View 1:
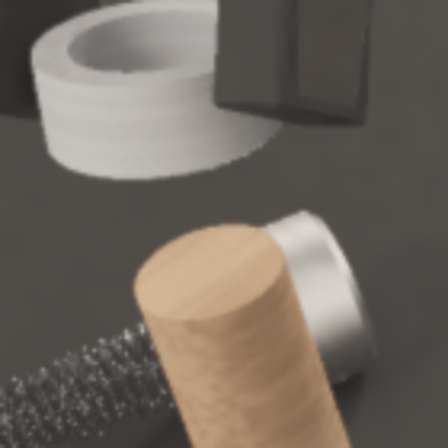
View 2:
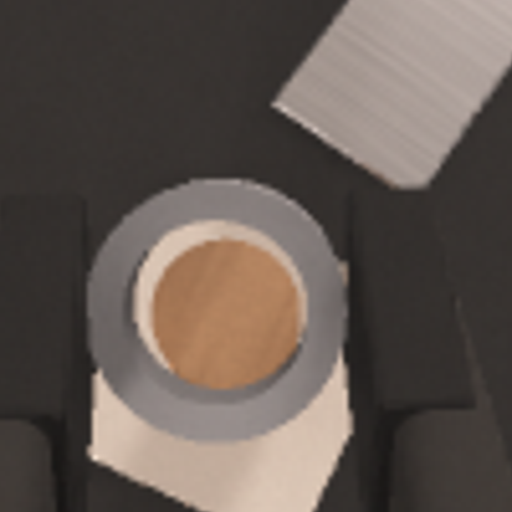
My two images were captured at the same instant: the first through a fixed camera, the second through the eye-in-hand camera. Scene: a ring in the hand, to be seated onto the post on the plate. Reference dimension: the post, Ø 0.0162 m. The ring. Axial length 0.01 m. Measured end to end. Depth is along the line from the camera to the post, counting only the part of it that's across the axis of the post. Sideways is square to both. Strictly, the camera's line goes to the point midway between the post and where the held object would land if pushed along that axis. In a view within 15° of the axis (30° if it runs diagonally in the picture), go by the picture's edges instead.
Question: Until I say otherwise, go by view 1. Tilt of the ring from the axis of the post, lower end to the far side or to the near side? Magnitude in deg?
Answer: 10.2 degrees to the near side
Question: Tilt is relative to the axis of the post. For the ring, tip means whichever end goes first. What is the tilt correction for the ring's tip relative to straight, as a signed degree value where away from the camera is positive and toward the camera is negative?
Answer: +10.2°
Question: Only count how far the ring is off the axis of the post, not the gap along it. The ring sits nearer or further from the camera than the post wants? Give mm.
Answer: Further, 1.2 mm.
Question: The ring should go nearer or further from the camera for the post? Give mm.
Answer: Nearer, 1.2 mm.
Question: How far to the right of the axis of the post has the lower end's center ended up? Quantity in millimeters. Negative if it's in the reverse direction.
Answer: 0.7
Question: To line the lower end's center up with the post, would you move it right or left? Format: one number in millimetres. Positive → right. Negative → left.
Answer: -0.7
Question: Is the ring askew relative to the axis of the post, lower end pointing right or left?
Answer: Left
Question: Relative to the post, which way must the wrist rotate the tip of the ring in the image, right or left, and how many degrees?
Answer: Right, 9.1 degrees
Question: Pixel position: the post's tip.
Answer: (209,272)
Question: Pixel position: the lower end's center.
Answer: (166,132)
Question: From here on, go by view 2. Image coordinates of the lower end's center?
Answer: (221,302)
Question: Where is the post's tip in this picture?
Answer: (225,313)
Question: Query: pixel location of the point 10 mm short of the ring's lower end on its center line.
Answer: (215,313)
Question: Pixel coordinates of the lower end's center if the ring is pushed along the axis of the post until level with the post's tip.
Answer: (226,326)
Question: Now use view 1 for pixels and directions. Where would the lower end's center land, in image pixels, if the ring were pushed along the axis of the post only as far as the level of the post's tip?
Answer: (214,263)
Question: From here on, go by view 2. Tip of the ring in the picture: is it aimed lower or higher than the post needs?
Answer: higher
